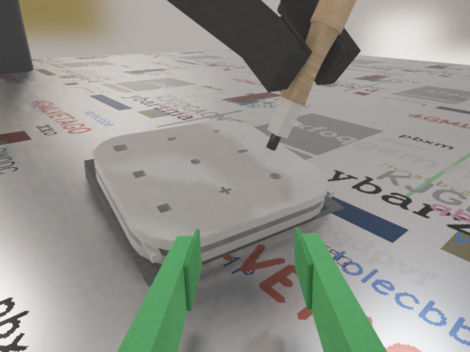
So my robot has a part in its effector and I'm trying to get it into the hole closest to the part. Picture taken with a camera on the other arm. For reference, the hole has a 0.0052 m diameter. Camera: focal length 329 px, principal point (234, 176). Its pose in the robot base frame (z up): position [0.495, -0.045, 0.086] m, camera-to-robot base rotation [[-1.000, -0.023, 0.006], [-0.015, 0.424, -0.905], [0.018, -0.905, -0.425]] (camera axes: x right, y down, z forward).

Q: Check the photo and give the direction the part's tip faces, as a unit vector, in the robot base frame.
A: [0.35, 0.10, -0.93]
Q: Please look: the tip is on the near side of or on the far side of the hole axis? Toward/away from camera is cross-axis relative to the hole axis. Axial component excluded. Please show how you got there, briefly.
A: Tip at (270, 148), hole at (275, 176)
Gap along the axis ≈ 10.0 mm
Pushed straight in, it lands at (267, 168)
Its miss has a component of 6.4 px to the far side
Scale that way ≈ 1.12 px/mm
Offset = 6.4 / 1.12 = 5.7 mm
Final answer: far side
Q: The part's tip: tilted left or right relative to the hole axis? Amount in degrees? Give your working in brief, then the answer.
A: Tip at (270, 148)
50 mm back along its center line: (323, 32)
If it were straight, that would be at (291, 23)
The difference has a component of 33.9 px right
At about 2.72 px/mm, that's 33.9 / 2.72 = 12.5 mm
Its tail end leans asin(12.5 / 50) = 14° that way, so its tip points left
Final answer: 14° left
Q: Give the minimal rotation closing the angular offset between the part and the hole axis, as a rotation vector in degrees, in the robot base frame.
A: [-12, 17, -3]
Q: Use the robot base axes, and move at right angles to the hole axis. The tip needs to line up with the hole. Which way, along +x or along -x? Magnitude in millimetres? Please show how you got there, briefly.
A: Move right ≈ 4.1 mm, along [-0.98, 0.15, -0.09]
Move to the far side ≈ -5.7 mm, along [-0.16, -0.98, 0.10]
x: 4.1 × -0.98 + -5.7 × -0.16 = -3.1 mm
Final answer: 3.1 mm -x
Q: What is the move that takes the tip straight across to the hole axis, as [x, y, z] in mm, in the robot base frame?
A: [-3.1, 6.3, -0.9]
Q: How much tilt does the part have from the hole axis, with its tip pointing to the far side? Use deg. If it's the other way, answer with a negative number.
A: -14
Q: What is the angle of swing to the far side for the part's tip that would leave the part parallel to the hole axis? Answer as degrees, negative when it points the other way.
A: 14
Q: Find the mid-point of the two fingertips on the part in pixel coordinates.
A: (315, 70)
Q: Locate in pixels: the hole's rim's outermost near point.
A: (275, 179)
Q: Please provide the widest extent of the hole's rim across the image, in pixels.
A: 12
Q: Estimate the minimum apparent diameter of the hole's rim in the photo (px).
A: 6
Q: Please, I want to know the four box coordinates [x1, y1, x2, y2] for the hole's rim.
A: [269, 173, 281, 179]
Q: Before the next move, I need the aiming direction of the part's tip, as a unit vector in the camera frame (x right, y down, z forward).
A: [-0.37, 0.87, 0.31]
